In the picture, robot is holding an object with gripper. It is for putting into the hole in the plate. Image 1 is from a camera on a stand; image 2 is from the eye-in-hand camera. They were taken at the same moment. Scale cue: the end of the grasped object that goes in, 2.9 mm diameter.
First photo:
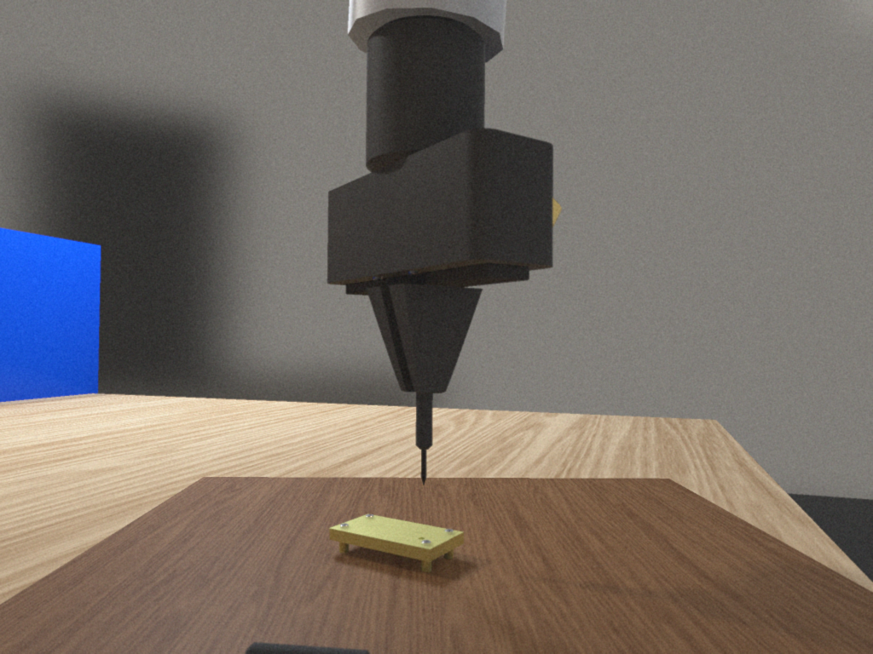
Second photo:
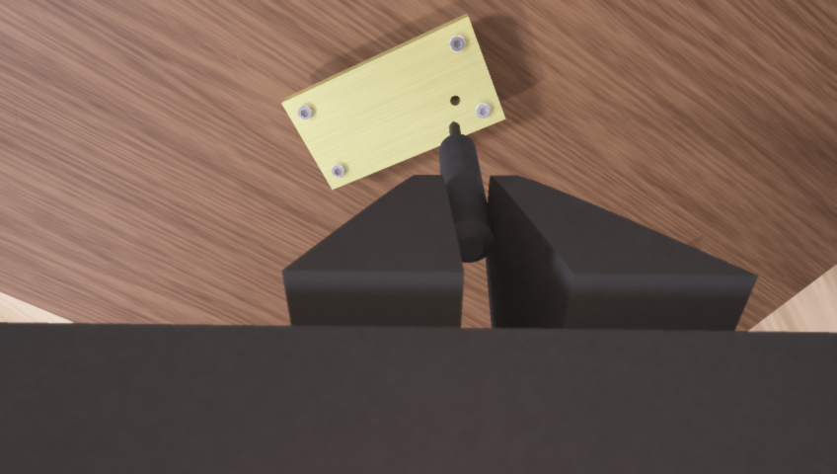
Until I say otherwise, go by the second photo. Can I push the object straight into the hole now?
Not yet. Shift the object 1.3 mm right and 2.4 mm farther from the camera. Then push it straight in.
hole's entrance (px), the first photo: (421, 538)
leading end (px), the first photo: (423, 485)
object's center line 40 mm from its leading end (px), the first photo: (424, 405)
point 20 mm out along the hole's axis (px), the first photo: (421, 498)
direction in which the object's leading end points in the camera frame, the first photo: [-0.01, 1.00, -0.02]
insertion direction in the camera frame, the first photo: [-0.01, 1.00, -0.02]
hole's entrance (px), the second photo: (455, 100)
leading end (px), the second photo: (453, 121)
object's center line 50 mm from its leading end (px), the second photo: (465, 214)
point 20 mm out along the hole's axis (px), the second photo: (458, 122)
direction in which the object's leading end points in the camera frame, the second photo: [0.02, -0.53, 0.85]
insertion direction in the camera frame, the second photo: [0.02, -0.53, 0.85]
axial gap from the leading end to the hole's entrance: 25.7 mm
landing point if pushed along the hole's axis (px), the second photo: (450, 93)
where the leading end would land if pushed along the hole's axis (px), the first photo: (423, 536)

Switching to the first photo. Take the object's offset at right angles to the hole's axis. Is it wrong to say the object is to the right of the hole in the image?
No
